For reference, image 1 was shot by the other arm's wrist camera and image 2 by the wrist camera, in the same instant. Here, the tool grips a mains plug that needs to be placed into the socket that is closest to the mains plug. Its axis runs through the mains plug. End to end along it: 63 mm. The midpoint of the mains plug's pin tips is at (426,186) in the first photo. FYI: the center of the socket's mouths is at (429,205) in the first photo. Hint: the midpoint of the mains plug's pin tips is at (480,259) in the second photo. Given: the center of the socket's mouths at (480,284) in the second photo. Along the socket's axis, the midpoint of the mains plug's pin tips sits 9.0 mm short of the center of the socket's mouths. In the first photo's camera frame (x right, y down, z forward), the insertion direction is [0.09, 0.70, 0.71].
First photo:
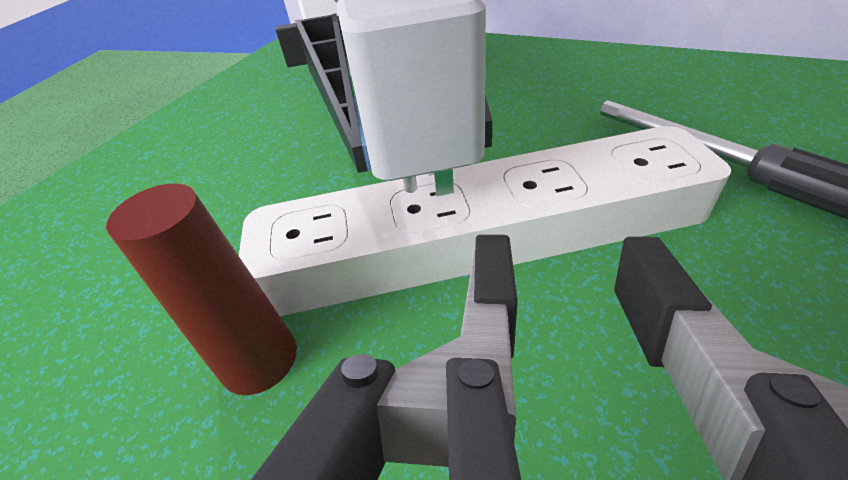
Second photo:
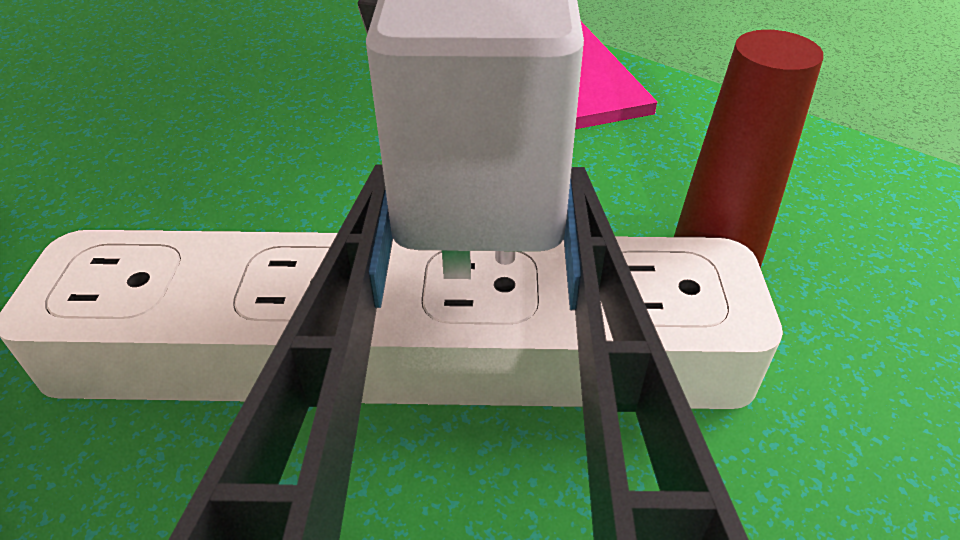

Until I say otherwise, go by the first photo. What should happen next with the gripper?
It's lined up and straight, so slide it straight in.
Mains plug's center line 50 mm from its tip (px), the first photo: (411,45)
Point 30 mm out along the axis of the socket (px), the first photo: (421,136)
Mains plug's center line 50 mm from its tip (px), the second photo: (477,67)
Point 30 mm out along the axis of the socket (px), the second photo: (479,188)
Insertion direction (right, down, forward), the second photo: [0.00, 0.72, 0.69]
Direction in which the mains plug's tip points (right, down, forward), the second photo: [0.00, 0.72, 0.70]
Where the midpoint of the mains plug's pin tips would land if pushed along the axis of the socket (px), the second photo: (480,285)
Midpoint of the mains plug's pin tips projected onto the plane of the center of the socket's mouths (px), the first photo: (429,205)
